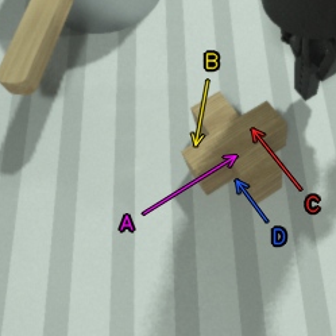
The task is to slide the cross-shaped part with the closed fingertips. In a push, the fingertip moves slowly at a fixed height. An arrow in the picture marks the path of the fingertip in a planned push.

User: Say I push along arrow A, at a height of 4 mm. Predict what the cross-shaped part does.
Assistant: It slides along with almost no turn.
